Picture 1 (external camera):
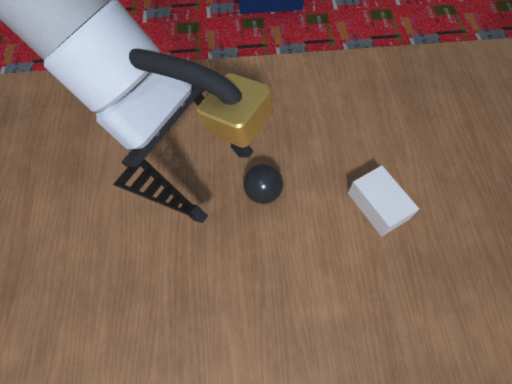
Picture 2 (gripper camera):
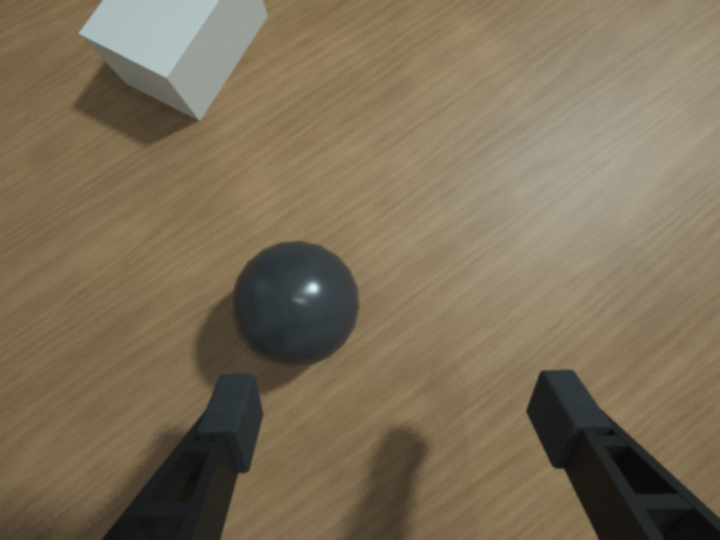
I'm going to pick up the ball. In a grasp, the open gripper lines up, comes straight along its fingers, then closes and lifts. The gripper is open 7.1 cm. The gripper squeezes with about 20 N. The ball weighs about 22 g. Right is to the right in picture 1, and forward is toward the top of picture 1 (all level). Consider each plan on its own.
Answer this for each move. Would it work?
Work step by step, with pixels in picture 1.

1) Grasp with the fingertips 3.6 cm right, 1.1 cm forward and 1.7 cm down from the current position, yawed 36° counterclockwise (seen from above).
Open fingertips: [259, 153] and [265, 215]
Their height above the table: 2.7 cm
Way in: clear.
The fingers overlap it by 1.6 cm from their tips.
Width at the pads: 3.9 cm
Once gripped, the pads press on it about 15° from head-on.
Weight: about 22 g
Center of mass: [263, 183]
The pads can hold that.
Answer: Yes.

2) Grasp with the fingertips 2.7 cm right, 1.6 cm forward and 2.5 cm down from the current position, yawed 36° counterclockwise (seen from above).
Open fingertips: [250, 153] and [256, 214]
Their height above the table: 1.8 cm
Way in: clear.
The fingers overlap it by 1.6 cm from their tips.
Width at the pads: 3.9 cm
Once gripped, the pads press on it about 20° from head-on.
Weight: about 22 g
Center of mass: [263, 183]
The pads can hold that.
Answer: Yes.

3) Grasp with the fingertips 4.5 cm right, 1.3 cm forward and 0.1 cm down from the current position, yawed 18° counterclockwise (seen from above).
Open fingertips: [263, 205] and [278, 143]
Their height above the table: 4.2 cm
Way in: clear.
The fingers overlap it by 0.4 cm from their tips.
They meet a corner or a slope.
That's too steep for friction to hold.
Answer: No.
